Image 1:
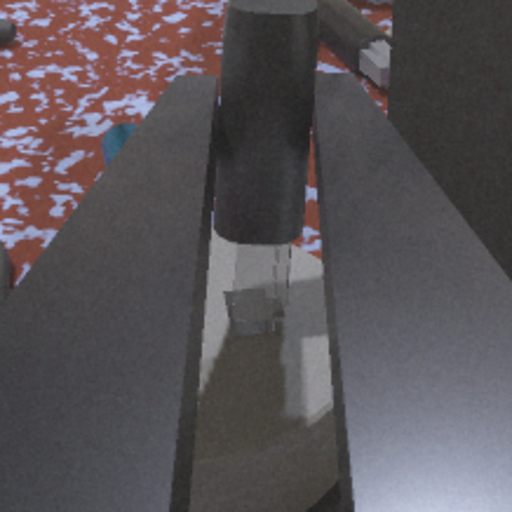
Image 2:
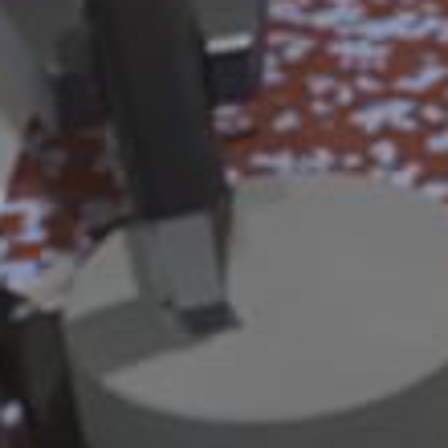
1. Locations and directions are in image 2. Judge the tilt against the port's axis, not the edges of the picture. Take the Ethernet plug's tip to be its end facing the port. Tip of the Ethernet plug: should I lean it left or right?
Left.

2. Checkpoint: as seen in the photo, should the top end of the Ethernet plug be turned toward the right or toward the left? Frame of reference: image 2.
right

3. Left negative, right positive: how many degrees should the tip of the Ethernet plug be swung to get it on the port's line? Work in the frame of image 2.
-3.0°

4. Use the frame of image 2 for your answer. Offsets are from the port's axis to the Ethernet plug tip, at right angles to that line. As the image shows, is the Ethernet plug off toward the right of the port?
No

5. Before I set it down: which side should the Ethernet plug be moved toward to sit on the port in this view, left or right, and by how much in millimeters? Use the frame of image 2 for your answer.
Right, 0.9 millimeters

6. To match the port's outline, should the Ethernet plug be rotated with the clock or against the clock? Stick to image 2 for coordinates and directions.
against

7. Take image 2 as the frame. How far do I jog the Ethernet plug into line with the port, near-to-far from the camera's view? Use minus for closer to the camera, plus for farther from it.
-1.9 mm

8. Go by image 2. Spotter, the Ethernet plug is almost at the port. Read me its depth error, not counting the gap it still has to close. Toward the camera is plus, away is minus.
-1.9 mm

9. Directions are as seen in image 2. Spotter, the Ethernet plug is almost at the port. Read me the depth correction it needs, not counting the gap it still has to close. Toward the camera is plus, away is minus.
+1.9 mm
